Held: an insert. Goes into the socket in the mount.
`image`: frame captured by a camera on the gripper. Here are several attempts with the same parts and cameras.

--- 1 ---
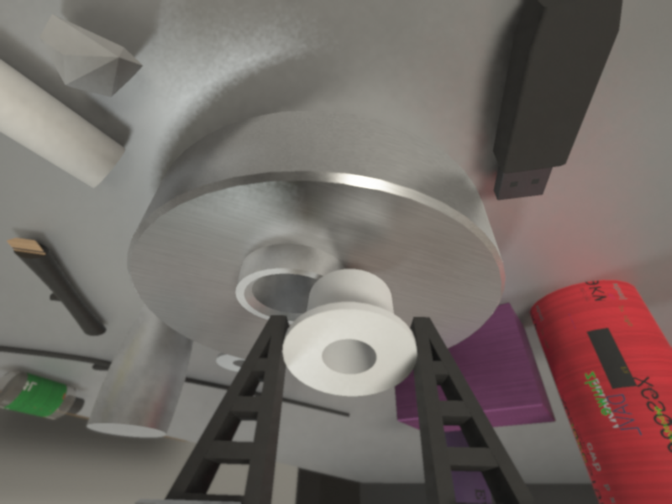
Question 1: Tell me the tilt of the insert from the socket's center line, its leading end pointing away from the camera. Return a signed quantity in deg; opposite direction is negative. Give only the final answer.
17
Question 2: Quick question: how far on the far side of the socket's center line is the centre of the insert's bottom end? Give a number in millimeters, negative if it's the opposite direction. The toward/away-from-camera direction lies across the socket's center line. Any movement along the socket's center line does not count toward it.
-6.8
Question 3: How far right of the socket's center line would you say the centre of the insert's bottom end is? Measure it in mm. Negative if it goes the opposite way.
15.4
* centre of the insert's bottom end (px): x=350, y=301
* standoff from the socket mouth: 3.3 mm

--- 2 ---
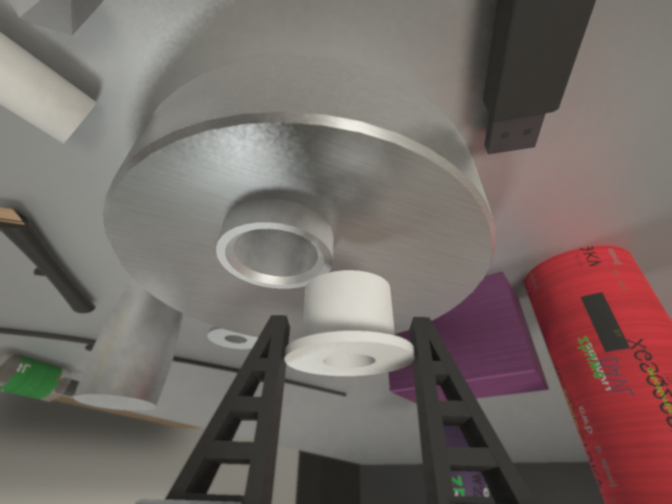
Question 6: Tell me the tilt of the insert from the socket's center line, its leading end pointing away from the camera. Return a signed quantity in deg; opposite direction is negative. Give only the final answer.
-3
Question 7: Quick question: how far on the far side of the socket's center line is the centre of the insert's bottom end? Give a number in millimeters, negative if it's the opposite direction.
-2.0
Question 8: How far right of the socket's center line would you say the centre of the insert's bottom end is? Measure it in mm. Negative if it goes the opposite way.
19.1
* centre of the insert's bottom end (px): x=347, y=291
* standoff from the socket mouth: 9.2 mm

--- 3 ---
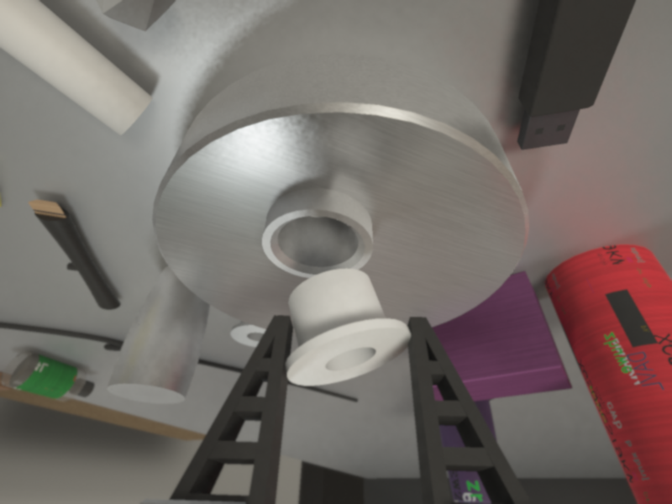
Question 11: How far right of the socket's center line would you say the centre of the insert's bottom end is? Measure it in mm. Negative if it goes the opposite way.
4.1
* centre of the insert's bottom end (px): x=330, y=294
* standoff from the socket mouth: 14.4 mm
